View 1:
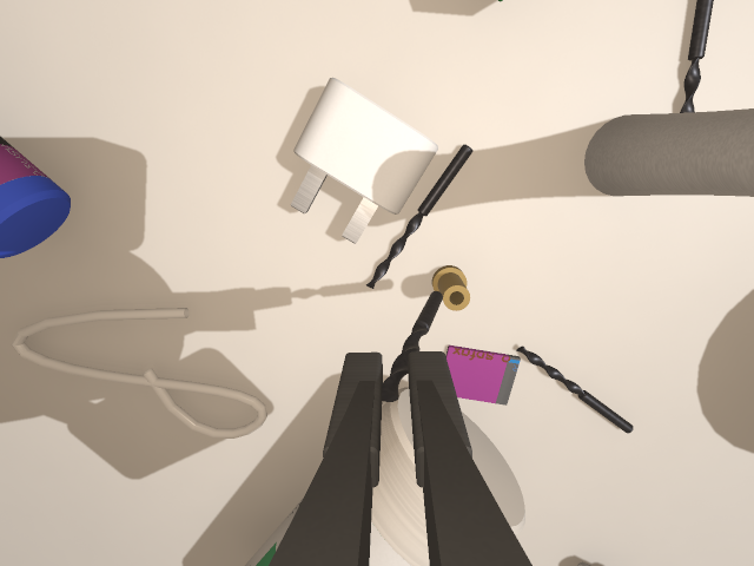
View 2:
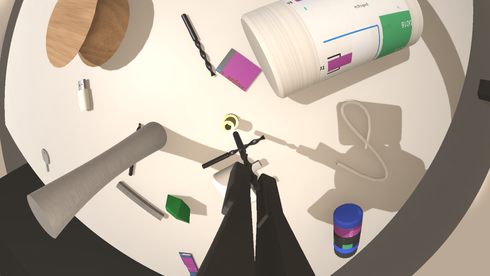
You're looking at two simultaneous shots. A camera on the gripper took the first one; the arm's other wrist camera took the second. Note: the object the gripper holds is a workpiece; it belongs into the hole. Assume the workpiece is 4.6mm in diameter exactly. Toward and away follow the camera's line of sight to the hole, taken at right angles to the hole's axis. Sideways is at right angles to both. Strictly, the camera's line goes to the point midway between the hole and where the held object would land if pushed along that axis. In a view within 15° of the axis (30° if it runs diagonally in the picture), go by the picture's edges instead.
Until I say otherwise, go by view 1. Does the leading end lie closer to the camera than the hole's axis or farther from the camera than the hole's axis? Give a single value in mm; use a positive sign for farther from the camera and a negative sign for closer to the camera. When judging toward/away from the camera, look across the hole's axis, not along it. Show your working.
View 1: leading end at (436, 296), hole at (456, 298)
View 2: leading end at (235, 133), hole at (228, 126)
Let g be the gap along the axis, d the offset away from view 1's camera, and s the offset to the right in view 1
s ≈ -6.4 mm
In view 1 it looks -3.5 mm out along the axis: 0.36 g + 0.93 d + 0.06 s = -3.5
In view 2 it looks 2.0 mm out along the axis: 0.26 g - 0.88 d + 0.4 s = 2.0
Solving: g = 2.7 mm, d = -4.4 mm
Final answer: -4.4
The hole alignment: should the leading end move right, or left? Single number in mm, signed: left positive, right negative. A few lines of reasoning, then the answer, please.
Leading end at (436, 296), hole at (456, 298)
Gap along the axis ≈ 2.6 mm
Pushed straight in, it lands at (435, 294)
Its miss has a component of 17.7 px left
Scale that way ≈ 2.76 px/mm
Offset = 17.7 / 2.76 = 6.4 mm
Final answer: -6.4
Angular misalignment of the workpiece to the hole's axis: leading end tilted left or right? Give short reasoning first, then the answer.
Leading end at (436, 296)
50 mm back along its center line: (405, 360)
If it were straight, that would be at (459, 364)
The difference has a component of 49.1 px left
At about 4.12 px/mm, that's 49.1 / 4.12 = 11.9 mm
Its tail end leans asin(11.9 / 50) = 14° that way, so its leading end points right
Final answer: Right
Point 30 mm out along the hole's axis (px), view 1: (472, 331)
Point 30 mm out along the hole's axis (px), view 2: (222, 138)
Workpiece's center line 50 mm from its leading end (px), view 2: (249, 169)
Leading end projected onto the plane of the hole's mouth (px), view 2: (235, 132)
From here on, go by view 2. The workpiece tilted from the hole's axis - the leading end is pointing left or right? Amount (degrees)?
Left, 15°
